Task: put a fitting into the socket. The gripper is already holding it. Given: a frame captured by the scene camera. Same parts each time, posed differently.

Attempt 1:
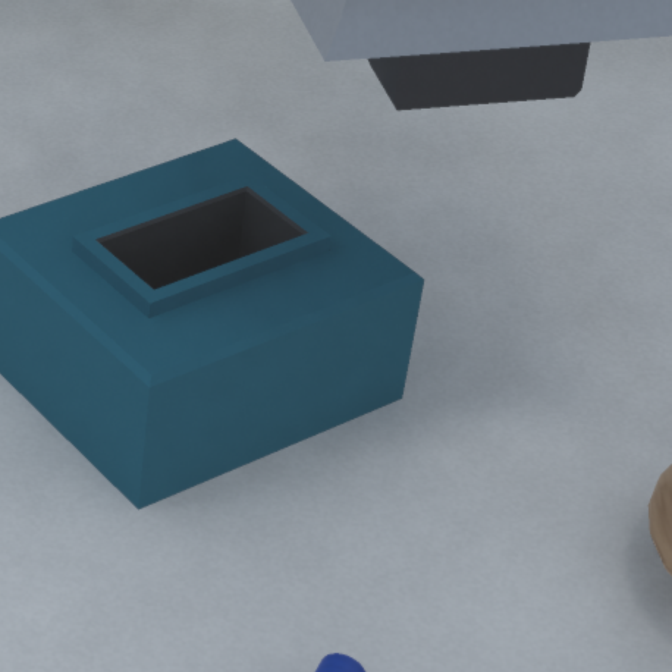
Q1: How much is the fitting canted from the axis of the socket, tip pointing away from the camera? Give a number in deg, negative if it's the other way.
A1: -1
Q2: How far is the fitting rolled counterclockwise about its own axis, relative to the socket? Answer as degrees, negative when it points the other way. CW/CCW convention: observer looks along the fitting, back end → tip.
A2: -24
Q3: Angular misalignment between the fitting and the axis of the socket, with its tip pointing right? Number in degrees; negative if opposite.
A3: 2
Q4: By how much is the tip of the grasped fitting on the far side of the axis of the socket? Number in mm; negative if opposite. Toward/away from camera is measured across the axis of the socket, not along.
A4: 11.3
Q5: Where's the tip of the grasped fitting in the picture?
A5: (471, 81)

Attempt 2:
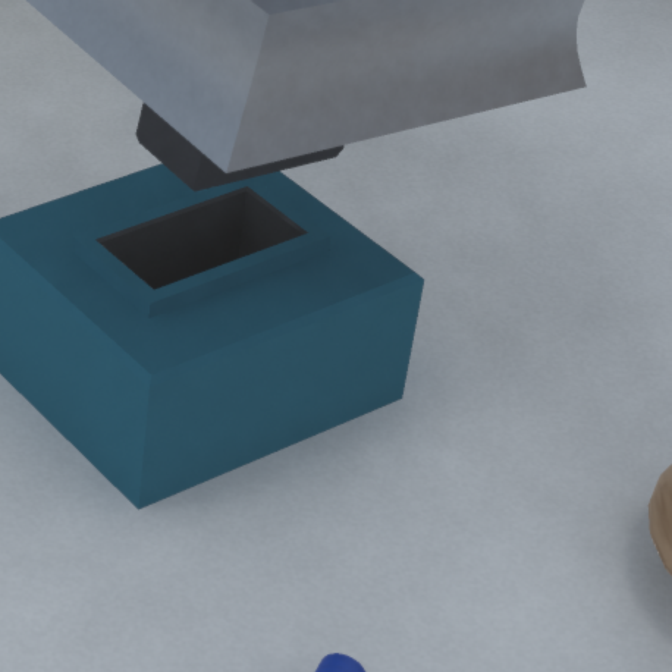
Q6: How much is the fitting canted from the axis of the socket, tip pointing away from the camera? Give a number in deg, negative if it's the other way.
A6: -1
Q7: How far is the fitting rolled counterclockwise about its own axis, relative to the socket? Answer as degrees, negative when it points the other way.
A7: 1
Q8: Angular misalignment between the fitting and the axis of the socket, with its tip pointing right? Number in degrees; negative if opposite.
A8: -8
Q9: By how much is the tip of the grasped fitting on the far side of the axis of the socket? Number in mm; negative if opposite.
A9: -4.0
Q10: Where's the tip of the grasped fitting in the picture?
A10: (238, 150)

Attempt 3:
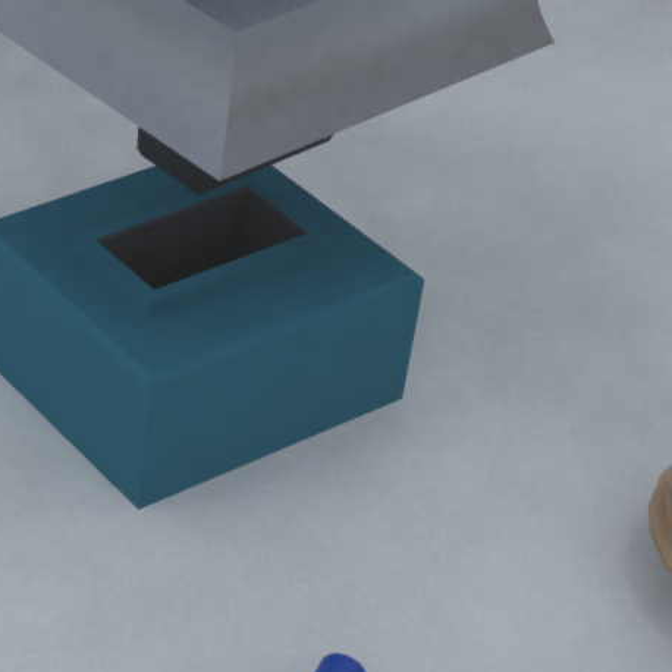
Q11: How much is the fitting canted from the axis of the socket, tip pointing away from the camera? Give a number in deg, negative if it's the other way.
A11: 0
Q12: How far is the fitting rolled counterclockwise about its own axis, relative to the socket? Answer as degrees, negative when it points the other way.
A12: 4
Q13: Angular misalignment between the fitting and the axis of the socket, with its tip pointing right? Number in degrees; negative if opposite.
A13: 0
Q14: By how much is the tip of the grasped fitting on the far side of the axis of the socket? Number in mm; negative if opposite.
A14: 9.0
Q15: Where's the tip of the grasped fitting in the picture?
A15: (235, 148)

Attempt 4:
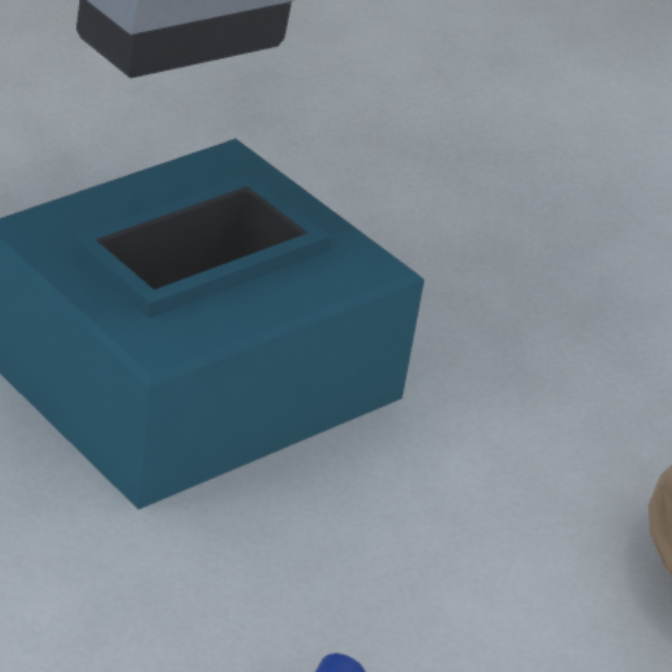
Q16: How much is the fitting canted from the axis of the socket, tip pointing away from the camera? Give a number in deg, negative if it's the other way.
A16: -2
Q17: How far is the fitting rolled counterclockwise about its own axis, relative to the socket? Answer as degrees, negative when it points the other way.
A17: -2
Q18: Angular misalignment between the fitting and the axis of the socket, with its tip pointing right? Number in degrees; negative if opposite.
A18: -3
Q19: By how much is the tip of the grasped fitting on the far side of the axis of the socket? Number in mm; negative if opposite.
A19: 8.0
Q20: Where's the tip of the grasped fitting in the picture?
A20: (179, 42)
